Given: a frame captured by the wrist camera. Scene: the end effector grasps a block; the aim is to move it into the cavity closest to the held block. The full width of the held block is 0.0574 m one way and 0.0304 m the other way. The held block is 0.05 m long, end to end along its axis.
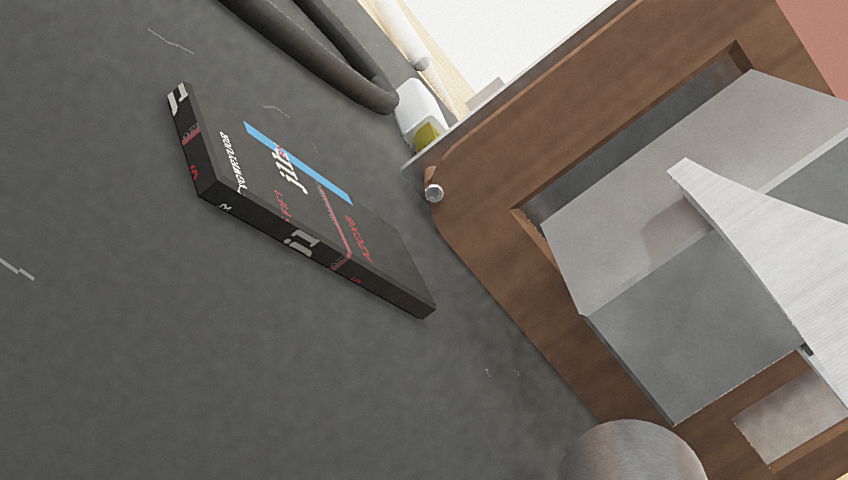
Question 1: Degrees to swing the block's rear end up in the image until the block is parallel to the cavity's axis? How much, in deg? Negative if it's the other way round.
0.0

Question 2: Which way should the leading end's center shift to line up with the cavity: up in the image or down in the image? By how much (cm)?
up, 0.09 cm

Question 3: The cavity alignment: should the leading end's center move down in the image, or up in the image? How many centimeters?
up, 0.09 cm

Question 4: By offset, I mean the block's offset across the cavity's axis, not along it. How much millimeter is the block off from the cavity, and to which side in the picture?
2.0 mm to the right

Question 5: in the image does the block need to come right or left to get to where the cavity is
left

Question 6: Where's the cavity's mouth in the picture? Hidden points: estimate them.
(660, 186)

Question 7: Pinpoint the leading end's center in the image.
(676, 197)

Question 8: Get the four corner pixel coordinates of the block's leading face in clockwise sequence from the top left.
(544, 223), (748, 74), (811, 171), (612, 308)

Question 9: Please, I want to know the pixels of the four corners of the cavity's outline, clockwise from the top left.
(519, 210), (732, 52), (805, 162), (597, 306)

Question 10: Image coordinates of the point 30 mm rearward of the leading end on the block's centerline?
(723, 242)

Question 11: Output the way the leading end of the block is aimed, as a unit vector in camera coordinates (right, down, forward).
[0.00, -0.35, 0.94]

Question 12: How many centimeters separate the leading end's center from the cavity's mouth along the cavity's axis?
0.60 cm

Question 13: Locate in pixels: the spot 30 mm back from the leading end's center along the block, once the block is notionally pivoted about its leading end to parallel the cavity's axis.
(723, 242)

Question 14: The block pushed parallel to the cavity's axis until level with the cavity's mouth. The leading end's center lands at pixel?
(668, 190)

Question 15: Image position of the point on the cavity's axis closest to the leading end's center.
(668, 194)
